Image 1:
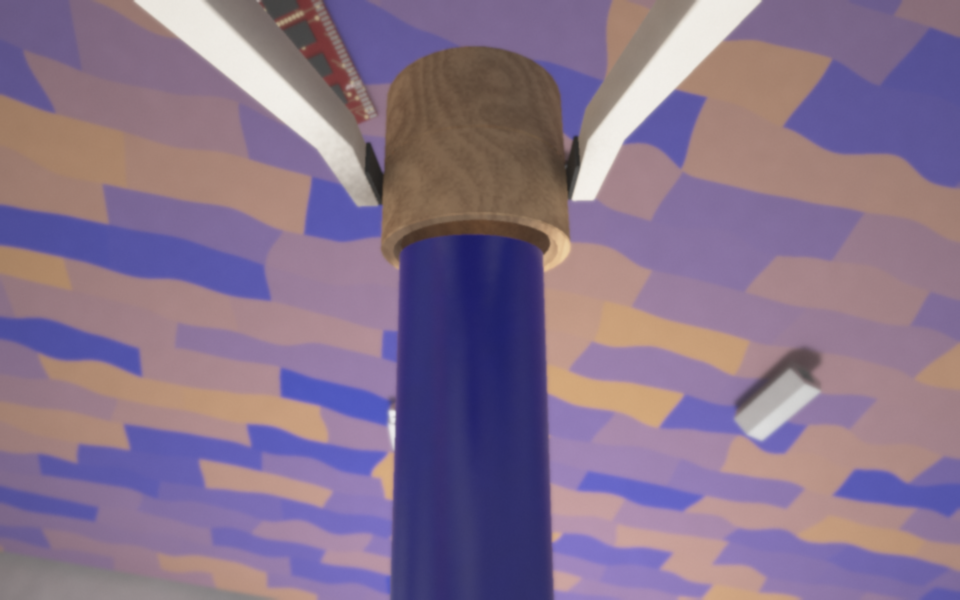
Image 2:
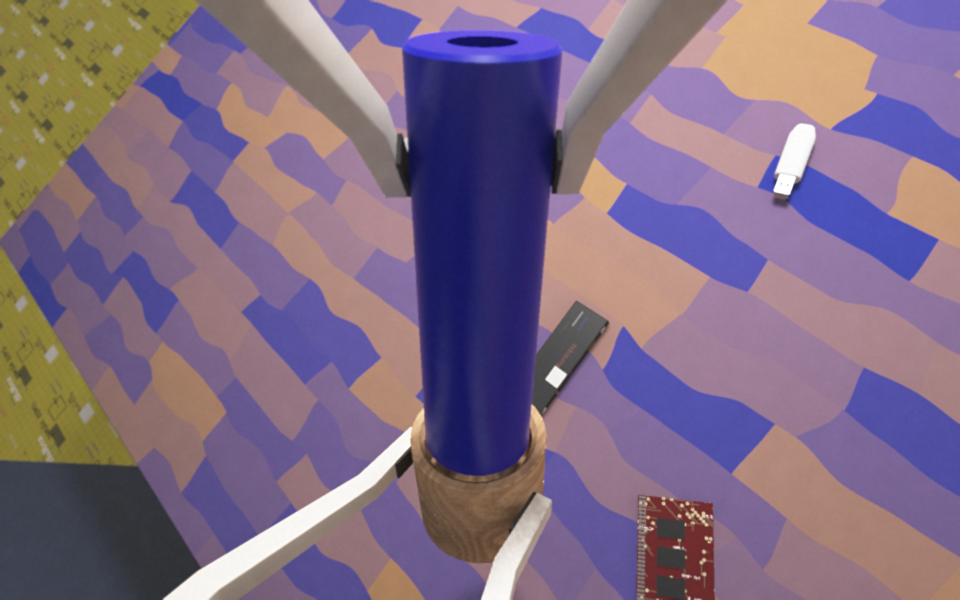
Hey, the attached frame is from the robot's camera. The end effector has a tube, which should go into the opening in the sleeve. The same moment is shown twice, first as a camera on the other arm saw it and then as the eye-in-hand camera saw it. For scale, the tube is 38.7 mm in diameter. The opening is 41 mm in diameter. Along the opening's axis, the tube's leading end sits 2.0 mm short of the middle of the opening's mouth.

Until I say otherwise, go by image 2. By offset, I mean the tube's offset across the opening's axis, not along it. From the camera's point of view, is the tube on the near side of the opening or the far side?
The near side.

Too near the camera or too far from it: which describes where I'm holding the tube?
Too near the camera.

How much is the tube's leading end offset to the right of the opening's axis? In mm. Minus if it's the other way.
0

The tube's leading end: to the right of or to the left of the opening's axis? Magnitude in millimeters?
0 mm

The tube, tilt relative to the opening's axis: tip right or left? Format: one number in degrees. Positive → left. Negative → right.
+3

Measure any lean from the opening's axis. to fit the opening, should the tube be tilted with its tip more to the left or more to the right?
right

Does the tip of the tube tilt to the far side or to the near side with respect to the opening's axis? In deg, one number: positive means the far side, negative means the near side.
-3
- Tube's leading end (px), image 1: (471, 258)
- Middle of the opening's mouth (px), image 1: (475, 254)
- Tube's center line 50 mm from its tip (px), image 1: (472, 450)
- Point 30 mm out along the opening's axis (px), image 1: (477, 362)
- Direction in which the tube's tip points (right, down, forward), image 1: [-0.01, -0.97, 0.22]
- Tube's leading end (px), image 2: (477, 434)
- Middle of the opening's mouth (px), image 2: (478, 432)
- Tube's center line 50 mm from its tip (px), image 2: (478, 326)
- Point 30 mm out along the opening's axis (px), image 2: (475, 375)
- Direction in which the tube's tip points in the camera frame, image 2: [-0.01, 0.83, 0.55]
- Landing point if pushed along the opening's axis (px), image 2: (477, 437)
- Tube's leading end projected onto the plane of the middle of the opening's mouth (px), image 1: (471, 251)
